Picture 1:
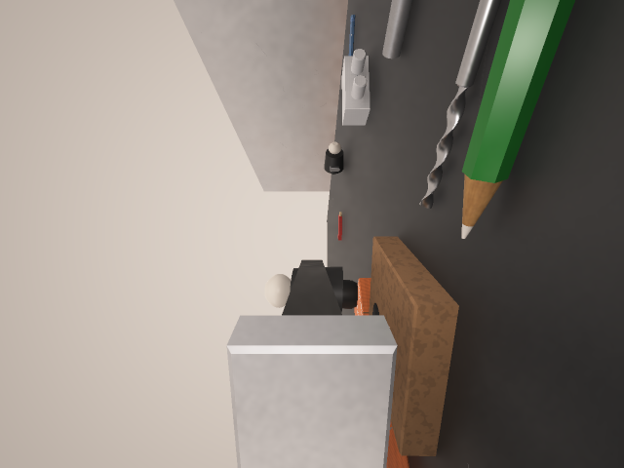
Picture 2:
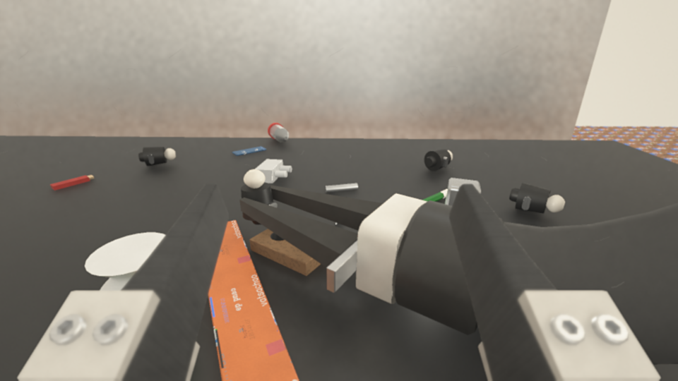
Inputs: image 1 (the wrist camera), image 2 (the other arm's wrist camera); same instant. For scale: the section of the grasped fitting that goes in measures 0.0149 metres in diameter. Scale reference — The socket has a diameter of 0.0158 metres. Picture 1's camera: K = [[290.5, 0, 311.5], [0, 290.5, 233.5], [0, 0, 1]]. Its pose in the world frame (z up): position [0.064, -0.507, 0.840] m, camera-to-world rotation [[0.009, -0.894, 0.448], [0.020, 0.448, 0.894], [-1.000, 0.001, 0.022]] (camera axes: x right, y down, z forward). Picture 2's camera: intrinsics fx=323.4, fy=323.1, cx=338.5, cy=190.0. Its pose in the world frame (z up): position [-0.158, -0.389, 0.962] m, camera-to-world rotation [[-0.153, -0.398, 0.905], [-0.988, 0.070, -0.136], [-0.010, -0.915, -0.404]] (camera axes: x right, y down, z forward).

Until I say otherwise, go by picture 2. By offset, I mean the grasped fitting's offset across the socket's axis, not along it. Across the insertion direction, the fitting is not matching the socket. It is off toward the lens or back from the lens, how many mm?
Back from the lens, 18.8 mm.
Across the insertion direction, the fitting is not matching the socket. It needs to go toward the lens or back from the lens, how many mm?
Toward the lens, 18.8 mm.
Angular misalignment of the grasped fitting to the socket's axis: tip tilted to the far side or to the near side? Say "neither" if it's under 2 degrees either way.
near side
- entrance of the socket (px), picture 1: (376, 323)
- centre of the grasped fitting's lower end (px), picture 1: (356, 294)
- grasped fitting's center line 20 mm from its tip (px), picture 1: (318, 292)
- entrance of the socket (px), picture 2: (280, 235)
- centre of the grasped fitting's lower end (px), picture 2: (260, 221)
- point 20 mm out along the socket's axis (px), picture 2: (278, 214)
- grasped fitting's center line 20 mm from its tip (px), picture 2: (257, 201)
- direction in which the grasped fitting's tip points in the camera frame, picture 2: [0.03, 0.93, 0.35]
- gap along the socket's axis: 5.5 mm
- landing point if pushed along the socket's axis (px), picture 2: (260, 227)
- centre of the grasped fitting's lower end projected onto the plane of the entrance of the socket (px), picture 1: (367, 294)
